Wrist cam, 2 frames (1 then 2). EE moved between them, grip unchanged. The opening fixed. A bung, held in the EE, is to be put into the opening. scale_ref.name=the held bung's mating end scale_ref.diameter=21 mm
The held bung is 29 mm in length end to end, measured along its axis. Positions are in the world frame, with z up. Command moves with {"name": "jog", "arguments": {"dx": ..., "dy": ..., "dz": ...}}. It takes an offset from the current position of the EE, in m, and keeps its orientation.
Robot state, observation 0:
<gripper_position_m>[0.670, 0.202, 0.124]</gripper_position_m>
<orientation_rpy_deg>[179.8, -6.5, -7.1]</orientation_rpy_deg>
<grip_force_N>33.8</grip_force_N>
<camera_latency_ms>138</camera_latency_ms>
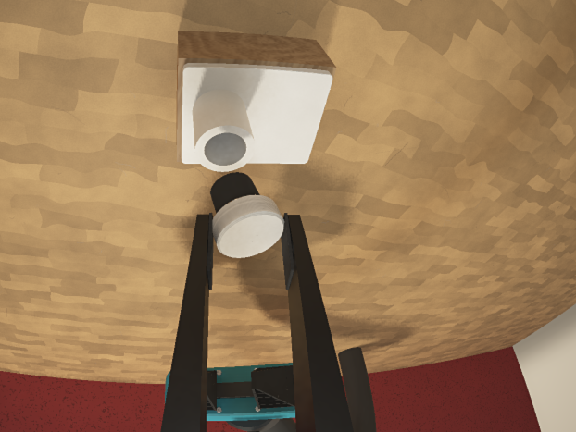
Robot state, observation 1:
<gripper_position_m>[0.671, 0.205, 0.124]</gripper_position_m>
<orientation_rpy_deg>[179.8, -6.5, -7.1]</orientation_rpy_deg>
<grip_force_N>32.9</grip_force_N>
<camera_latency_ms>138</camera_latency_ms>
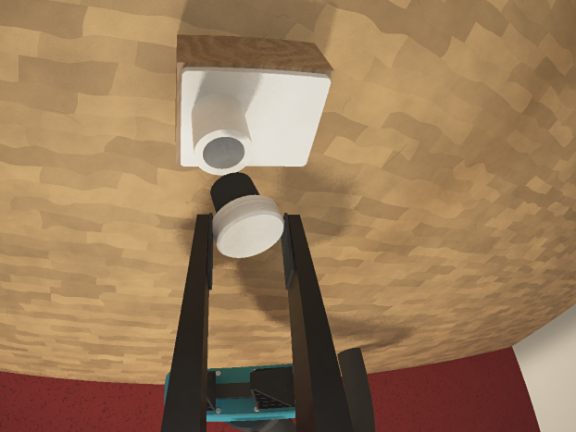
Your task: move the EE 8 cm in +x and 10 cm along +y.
{"name": "jog", "arguments": {"dx": 0.080, "dy": 0.100, "dz": 0.000}}

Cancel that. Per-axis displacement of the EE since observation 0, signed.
[0.001, 0.003, 0.000]
